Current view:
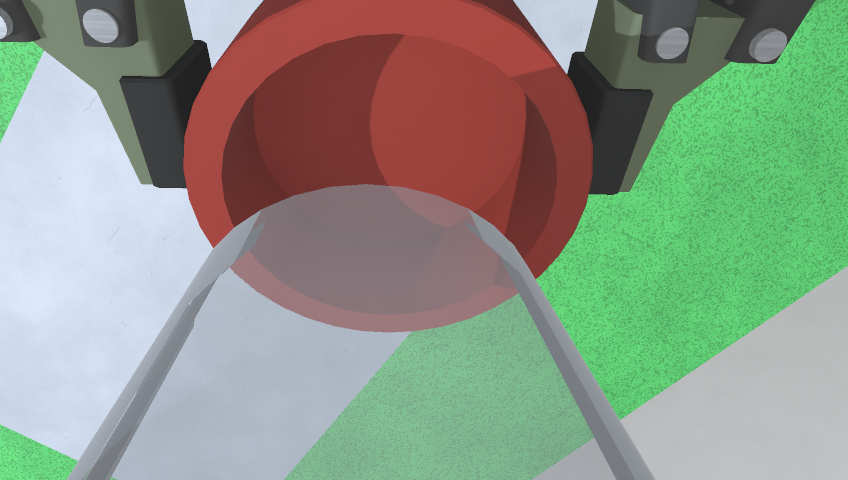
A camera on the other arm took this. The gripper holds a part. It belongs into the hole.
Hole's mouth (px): (391,203)
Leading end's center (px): (368,338)
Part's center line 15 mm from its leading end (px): (368,441)
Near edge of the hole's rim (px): (396,34)
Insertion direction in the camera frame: [-0.03, -0.63, 0.77]
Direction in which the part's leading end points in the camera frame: [-0.07, -0.54, 0.84]
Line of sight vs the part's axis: 44 degrees
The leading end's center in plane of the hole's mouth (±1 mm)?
No
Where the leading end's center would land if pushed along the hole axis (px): (373,207)
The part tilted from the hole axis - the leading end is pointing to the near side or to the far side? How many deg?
Far side, 6 degrees
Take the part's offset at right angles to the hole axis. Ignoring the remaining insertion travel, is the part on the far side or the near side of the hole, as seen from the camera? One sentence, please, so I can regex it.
It is on the far side.
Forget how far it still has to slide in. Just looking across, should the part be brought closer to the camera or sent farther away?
closer
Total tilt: 7 degrees
